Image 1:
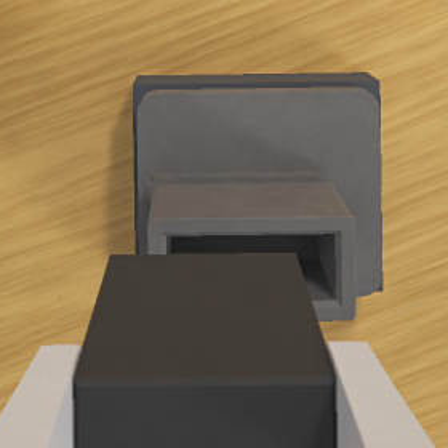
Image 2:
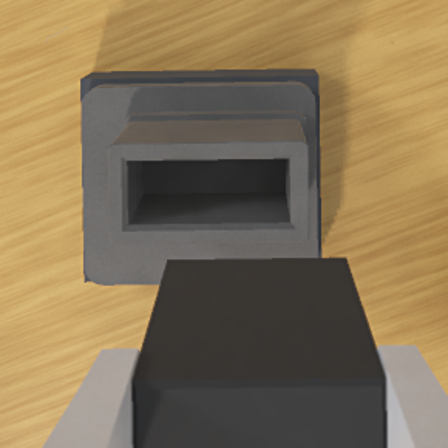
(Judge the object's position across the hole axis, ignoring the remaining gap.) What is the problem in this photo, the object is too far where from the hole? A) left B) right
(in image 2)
B
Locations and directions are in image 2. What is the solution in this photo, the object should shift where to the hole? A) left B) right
A
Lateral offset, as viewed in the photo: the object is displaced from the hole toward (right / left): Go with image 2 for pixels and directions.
Right
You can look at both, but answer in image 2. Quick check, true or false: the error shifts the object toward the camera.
False
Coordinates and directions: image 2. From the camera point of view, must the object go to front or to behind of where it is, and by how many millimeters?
To front, 10.8 mm
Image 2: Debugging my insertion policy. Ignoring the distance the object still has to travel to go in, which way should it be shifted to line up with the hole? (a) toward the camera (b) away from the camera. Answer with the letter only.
a
